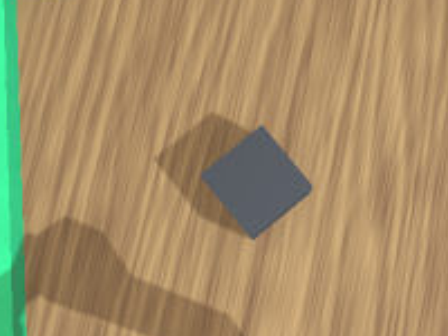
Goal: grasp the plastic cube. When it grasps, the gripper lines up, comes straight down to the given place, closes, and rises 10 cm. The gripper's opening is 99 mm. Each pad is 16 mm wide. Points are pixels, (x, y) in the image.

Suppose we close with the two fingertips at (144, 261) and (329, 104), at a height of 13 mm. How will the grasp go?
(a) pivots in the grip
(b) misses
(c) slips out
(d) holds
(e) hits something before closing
d
